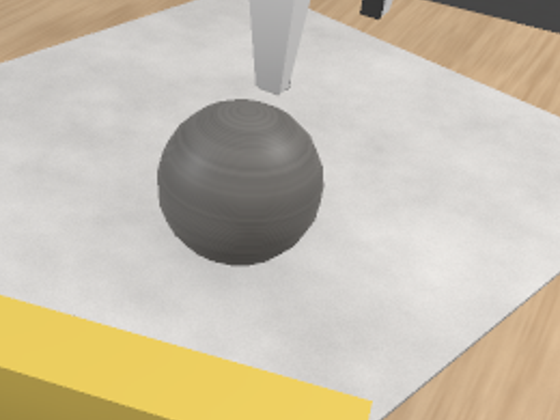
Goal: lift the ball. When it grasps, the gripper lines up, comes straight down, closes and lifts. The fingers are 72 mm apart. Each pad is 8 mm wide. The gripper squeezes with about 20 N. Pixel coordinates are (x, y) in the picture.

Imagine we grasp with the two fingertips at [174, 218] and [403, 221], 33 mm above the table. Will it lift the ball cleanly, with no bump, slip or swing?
No
